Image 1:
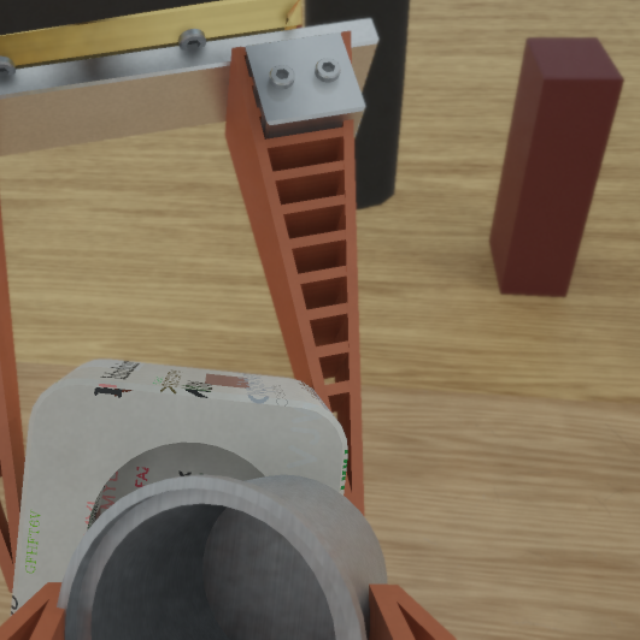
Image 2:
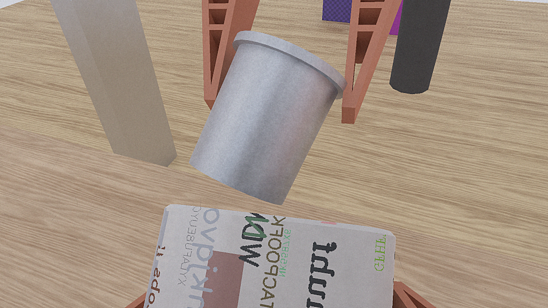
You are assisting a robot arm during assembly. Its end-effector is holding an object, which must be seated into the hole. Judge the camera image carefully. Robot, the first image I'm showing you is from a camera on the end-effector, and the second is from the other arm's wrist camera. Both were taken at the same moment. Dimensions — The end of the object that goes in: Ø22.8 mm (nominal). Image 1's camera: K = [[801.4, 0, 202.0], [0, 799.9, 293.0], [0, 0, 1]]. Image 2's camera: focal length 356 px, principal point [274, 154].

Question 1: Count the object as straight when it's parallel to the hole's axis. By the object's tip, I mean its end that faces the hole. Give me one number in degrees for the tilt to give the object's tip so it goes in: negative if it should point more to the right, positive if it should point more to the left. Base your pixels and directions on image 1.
+19°
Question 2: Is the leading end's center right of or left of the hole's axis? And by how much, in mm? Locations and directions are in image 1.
right, 12.0 mm
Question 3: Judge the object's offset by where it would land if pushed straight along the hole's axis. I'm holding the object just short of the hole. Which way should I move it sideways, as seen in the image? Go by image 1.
Left.
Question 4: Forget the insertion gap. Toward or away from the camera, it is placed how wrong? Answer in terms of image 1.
Too far away from the camera
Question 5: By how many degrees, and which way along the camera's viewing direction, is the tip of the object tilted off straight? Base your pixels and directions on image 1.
10° away from the camera
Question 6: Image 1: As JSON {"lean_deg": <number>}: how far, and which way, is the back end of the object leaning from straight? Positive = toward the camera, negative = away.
{"lean_deg": 10}
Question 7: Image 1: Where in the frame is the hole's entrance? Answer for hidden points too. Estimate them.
[188, 544]
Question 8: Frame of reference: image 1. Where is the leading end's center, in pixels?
[288, 573]
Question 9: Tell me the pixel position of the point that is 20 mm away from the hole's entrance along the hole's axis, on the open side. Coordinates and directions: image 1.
[180, 611]
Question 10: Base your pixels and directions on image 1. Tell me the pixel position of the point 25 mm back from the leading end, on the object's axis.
[216, 630]
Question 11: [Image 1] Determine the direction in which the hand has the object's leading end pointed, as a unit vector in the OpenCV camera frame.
[0.35, 0.13, 0.93]
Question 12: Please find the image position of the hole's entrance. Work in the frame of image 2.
[283, 224]
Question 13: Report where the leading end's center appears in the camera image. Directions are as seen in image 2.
[236, 182]
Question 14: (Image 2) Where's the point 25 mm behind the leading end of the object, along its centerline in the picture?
[283, 81]
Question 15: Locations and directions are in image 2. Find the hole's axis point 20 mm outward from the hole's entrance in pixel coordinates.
[295, 133]
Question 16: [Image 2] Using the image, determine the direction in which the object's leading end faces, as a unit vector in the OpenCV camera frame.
[-0.42, 0.91, -0.01]
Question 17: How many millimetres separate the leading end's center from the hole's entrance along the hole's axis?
7.8 mm
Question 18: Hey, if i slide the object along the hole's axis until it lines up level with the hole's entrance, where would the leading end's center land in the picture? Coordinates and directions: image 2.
[230, 217]
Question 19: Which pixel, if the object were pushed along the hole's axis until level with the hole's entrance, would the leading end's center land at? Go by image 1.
[283, 550]
